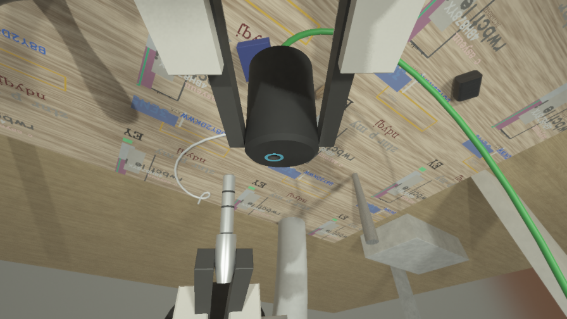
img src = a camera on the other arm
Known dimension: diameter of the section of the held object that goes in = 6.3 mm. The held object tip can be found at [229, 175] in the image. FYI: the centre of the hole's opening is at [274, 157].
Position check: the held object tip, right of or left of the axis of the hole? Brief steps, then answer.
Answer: Leading end at [229, 175], hole at [274, 157]
Gap along the axis ≈ 8.0 mm
Pushed straight in, it lands at [230, 161]
Its miss has a component of 43.4 px left
Scale that way ≈ 1.9 px/mm
Offset = 43.4 / 1.9 = 22.8 mm
Final answer: left
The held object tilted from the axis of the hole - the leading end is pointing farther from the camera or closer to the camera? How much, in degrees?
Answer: 1° closer
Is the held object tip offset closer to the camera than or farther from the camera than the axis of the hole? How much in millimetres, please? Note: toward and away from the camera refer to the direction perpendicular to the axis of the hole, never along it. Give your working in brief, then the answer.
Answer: Leading end at [229, 175], hole at [274, 157]
Gap along the axis ≈ 8.0 mm
Pushed straight in, it lands at [230, 161]
Its miss has a component of 5.1 px farther from the camera
Scale that way ≈ 0.75 px/mm
Offset = 5.1 / 0.75 = 6.8 mm
Final answer: 6.8 mm farther
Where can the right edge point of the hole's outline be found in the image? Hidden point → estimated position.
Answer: [280, 157]
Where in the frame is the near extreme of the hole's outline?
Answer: [274, 154]
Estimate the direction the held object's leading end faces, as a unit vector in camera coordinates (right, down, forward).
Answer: [-0.03, -0.93, 0.38]
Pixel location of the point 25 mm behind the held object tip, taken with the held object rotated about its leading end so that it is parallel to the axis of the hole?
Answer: [225, 223]
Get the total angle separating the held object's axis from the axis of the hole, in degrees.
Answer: 2
